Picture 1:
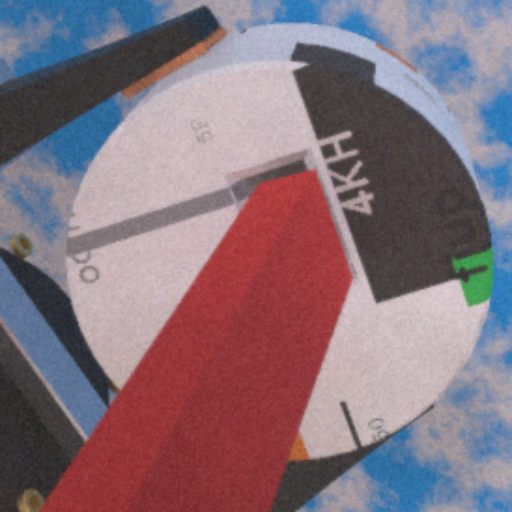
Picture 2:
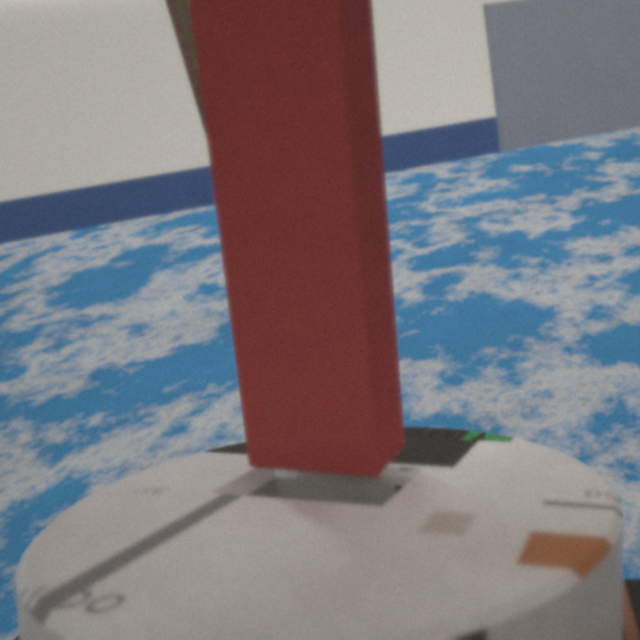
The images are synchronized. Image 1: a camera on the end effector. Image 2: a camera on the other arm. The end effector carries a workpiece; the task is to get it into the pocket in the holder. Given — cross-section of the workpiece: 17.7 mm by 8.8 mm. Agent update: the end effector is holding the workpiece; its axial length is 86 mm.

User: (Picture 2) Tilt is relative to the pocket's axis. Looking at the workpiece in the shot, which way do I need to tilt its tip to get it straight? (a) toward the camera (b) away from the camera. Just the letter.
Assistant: a
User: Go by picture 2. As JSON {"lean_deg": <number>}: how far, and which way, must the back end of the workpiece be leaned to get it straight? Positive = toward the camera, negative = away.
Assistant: {"lean_deg": -8}
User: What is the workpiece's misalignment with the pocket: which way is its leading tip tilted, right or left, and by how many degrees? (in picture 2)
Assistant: Right, 4 degrees
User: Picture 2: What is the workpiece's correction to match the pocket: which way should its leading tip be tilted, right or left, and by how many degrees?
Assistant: Left, 4 degrees
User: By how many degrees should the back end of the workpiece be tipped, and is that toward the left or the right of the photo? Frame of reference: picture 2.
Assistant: 4°, toward the right.
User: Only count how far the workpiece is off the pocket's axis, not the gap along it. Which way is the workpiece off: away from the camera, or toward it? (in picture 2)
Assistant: away
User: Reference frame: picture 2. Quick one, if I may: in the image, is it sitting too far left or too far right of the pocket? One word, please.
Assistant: right
